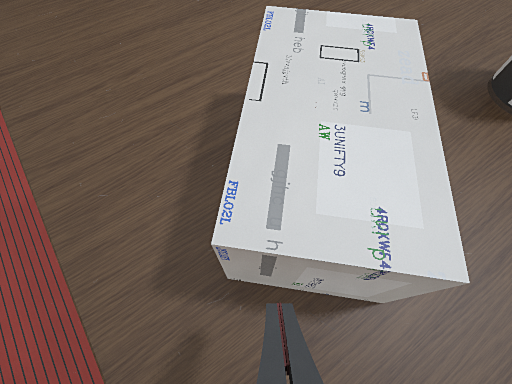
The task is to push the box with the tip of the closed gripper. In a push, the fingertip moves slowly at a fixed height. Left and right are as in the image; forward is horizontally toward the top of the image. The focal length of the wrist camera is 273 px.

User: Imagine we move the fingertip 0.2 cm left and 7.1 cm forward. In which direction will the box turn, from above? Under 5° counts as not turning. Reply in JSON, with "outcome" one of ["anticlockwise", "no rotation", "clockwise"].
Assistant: {"outcome": "clockwise"}

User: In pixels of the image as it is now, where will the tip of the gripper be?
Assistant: (269, 159)

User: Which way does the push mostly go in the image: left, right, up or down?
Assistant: up

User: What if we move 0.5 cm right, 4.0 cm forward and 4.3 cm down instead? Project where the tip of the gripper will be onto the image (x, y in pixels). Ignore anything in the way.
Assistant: (278, 242)

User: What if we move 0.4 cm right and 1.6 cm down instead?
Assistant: (284, 310)
